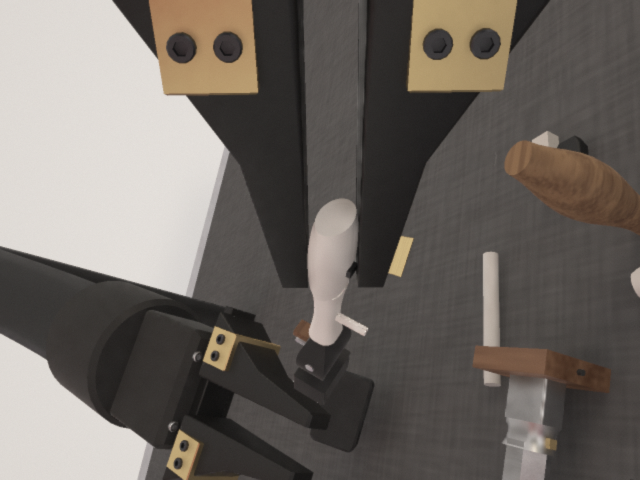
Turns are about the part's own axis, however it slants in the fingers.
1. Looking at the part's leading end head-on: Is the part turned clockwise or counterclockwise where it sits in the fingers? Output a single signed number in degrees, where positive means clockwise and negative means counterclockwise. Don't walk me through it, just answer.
-31.3
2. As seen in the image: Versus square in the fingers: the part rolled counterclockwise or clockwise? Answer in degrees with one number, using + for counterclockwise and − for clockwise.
-31.3
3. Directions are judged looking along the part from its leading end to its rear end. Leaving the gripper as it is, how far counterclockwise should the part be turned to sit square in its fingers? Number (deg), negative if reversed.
-31.3
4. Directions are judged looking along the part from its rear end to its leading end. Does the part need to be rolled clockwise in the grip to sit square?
no
